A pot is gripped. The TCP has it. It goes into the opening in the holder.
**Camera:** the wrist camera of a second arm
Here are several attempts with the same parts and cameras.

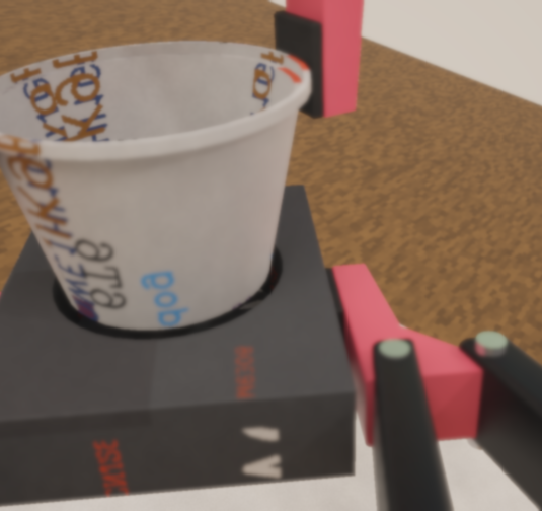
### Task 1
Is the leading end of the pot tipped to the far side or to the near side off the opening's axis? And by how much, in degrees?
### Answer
0 deg
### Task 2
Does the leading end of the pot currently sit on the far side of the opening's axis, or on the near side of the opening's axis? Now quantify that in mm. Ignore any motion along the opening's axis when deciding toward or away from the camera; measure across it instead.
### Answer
0.0 mm
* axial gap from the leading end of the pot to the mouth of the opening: 0.2 mm

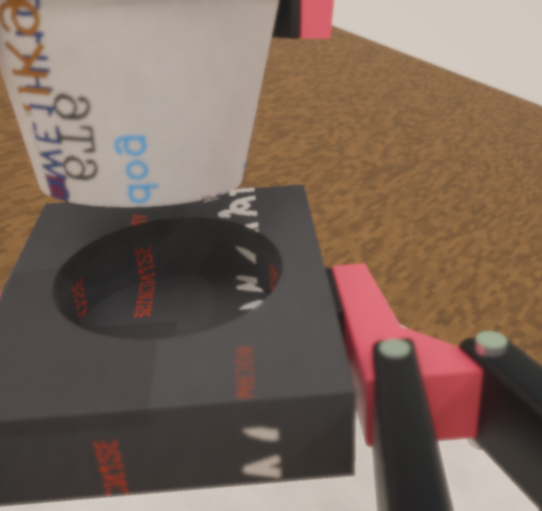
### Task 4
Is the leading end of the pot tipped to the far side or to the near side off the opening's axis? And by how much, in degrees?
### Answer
near side, 10 deg
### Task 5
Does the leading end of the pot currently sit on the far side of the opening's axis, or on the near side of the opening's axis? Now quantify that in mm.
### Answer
far side, 11.8 mm
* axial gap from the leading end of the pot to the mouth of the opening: 13.7 mm

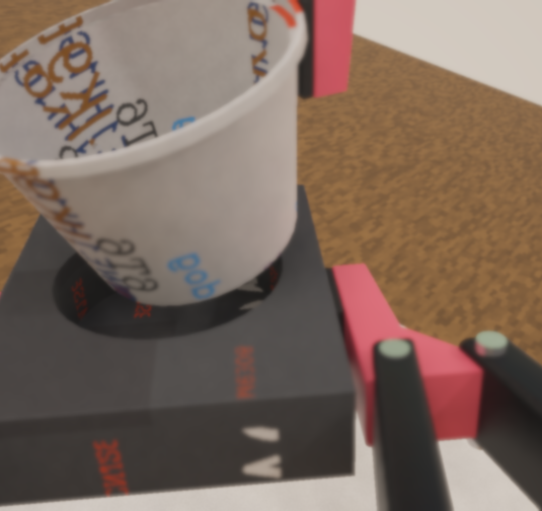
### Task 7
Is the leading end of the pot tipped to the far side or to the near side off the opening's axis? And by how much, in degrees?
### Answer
far side, 10 deg
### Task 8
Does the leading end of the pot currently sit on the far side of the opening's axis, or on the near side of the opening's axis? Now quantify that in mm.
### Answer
far side, 2.2 mm
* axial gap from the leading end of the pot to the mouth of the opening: 6.3 mm

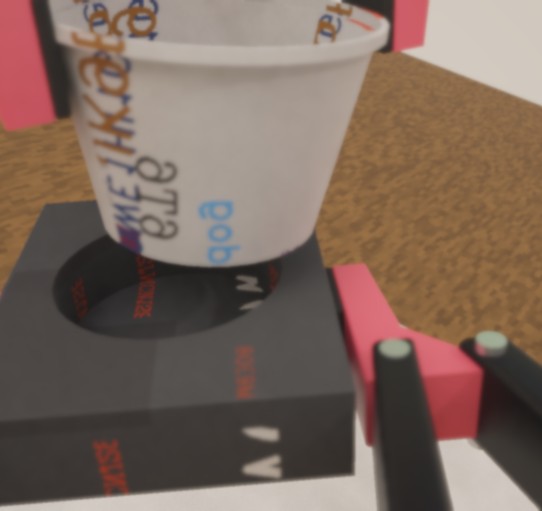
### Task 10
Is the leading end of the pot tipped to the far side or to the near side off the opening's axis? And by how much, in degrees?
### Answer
near side, 1 deg
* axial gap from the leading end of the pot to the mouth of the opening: 10.4 mm
